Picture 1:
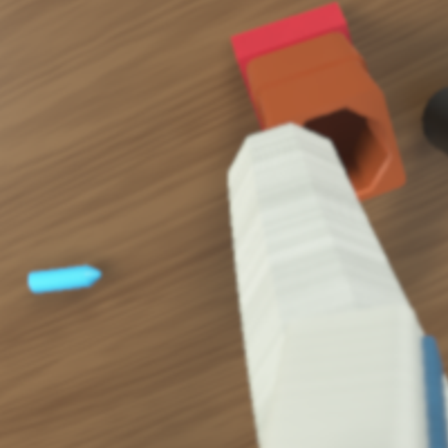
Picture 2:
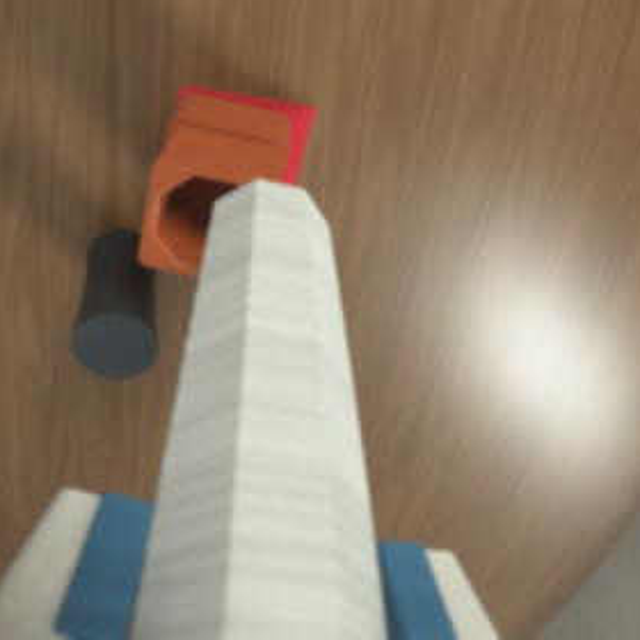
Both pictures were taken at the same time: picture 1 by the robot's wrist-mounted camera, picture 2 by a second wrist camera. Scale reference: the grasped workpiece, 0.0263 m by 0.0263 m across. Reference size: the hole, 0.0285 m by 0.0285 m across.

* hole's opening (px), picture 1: (340, 157)

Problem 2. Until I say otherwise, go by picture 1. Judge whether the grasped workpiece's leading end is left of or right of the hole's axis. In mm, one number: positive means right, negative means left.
-16

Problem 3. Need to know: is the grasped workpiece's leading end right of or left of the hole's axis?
left

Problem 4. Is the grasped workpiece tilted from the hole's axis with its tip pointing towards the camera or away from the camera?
away

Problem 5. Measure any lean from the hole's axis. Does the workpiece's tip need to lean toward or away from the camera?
It needs to lean toward the camera.

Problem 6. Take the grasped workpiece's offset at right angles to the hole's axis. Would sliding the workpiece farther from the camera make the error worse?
No

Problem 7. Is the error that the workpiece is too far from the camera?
No

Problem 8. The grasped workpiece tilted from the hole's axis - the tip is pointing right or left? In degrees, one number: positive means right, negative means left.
1
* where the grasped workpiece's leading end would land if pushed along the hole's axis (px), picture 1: (272, 132)
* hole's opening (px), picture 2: (206, 226)
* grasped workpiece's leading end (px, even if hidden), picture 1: (284, 174)
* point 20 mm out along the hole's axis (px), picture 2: (195, 263)
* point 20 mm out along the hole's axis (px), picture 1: (356, 189)
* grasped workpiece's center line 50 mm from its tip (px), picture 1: (318, 295)
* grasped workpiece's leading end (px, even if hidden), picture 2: (266, 232)
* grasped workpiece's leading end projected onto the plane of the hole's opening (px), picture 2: (271, 186)
